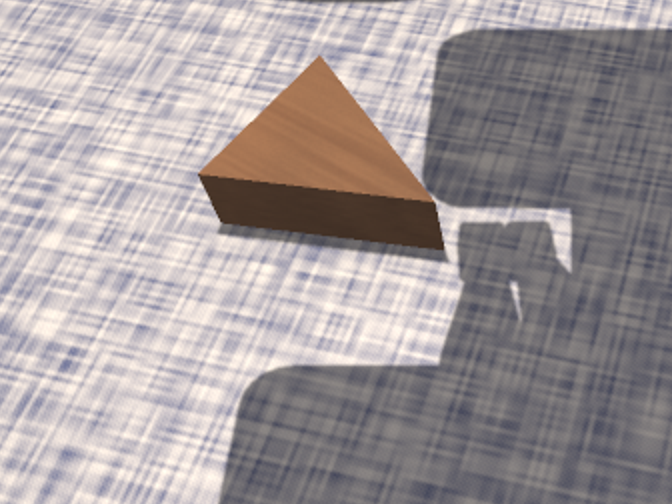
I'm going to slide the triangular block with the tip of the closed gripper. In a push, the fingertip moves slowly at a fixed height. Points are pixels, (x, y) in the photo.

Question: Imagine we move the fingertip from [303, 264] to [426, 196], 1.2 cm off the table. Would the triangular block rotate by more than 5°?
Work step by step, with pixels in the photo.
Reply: In the photo, it goes mostly right.
The center of mass is at [325, 166]. Projected to the push's height, it's at [322, 158].
The push's line passes below the center of mass.
Pushing right, below the center of mass, turns it counterclockwise.
Answer: Yes.
